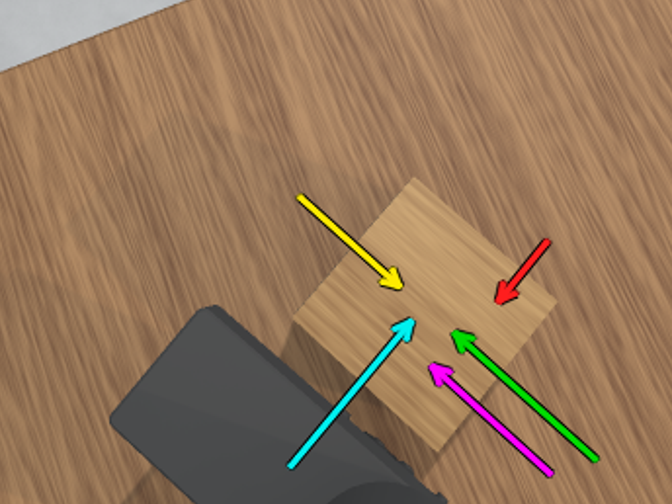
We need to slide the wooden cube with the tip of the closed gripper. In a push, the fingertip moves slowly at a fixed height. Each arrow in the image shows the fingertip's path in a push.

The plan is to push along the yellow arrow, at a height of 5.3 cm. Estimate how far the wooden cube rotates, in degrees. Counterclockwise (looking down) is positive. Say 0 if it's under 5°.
0
